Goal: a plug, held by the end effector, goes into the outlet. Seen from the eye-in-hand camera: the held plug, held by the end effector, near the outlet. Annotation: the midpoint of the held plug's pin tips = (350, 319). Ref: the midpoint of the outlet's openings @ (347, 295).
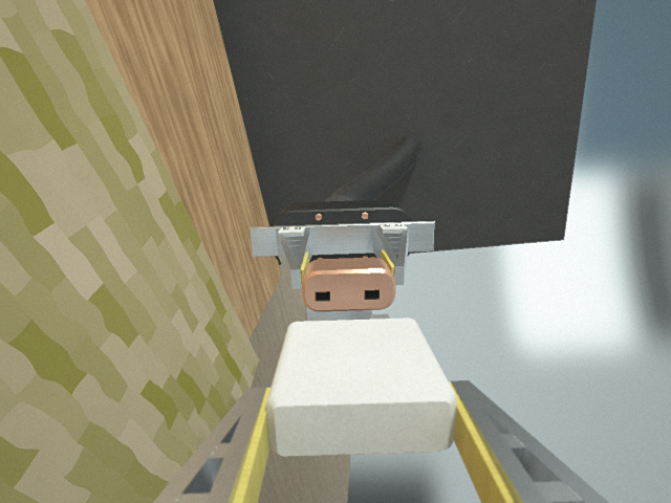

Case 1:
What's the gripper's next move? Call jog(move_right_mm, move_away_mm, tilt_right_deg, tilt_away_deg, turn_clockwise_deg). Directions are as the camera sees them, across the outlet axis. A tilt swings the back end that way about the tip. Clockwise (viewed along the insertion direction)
jog(0.0, 0.0, 0, 0, 0)
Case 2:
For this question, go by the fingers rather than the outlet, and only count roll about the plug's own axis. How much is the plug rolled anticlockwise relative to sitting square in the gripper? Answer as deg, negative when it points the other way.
0
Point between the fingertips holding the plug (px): (358, 400)
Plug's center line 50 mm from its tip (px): (360, 409)
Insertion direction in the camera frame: [-0.01, -0.24, 0.97]
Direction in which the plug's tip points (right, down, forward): [-0.01, -0.23, 0.97]
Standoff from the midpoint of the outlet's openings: 25.0 mm
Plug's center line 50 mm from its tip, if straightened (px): (360, 409)
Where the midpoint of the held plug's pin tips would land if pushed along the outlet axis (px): (347, 295)
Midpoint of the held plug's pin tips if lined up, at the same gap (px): (350, 319)
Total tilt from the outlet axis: 0°
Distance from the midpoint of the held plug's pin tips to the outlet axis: 0.0 mm
